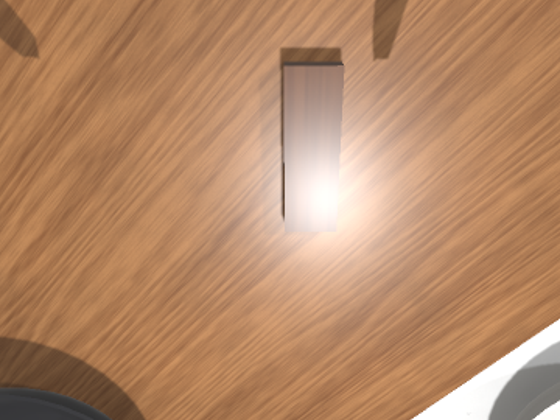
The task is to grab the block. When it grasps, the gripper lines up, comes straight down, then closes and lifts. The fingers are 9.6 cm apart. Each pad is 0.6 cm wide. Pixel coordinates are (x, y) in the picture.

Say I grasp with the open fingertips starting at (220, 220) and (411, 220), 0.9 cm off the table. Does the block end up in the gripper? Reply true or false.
true
